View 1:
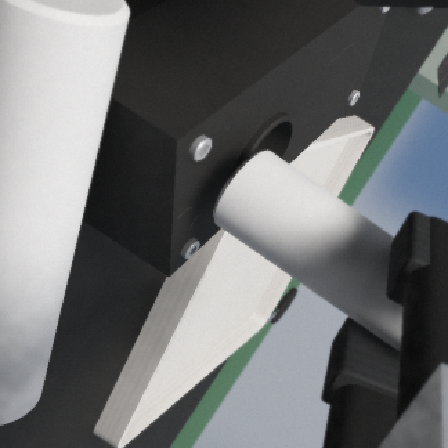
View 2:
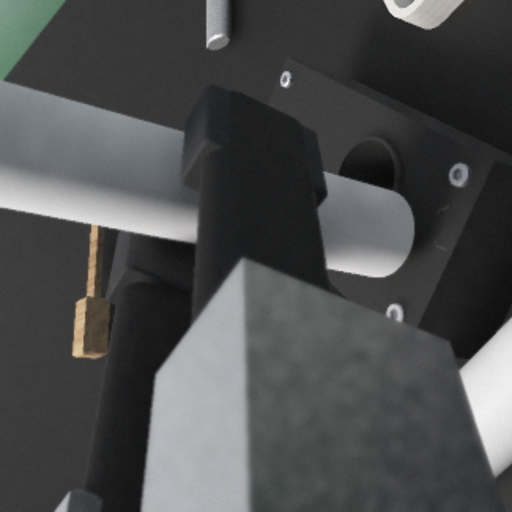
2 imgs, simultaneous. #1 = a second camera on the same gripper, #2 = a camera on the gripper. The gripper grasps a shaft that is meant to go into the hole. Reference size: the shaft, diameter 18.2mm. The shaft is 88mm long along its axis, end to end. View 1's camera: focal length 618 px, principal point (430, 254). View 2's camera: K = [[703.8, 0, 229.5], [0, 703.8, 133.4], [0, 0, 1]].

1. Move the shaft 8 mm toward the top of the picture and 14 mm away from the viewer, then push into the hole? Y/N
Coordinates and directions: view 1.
Yes. It's already straight, so go ahead.
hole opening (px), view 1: (267, 157)
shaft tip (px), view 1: (240, 185)
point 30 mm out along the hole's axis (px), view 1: (379, 230)
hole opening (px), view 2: (364, 180)
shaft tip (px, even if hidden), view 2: (383, 233)
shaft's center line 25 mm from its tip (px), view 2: (290, 211)
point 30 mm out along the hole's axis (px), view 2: (256, 154)
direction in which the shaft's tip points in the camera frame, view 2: [0.82, 0.24, 0.52]
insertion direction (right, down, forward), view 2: [0.84, 0.21, 0.50]
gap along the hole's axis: 3 mm
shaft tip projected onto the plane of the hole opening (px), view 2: (394, 236)
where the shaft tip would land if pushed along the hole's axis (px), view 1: (227, 176)
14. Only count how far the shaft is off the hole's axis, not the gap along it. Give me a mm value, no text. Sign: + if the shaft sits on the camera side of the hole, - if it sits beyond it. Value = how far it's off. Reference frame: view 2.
13
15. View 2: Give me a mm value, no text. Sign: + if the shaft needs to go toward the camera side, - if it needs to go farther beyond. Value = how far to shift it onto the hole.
-13
